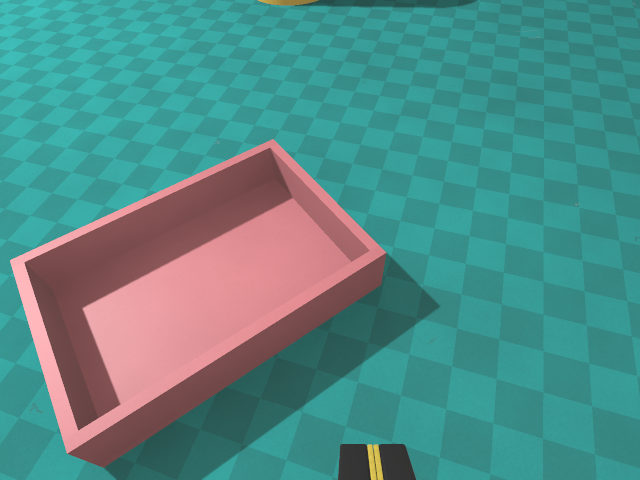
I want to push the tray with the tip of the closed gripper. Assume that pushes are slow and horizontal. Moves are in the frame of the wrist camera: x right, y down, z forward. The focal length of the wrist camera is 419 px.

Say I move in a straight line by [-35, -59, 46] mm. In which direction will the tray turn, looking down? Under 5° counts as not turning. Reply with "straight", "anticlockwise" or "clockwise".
anticlockwise
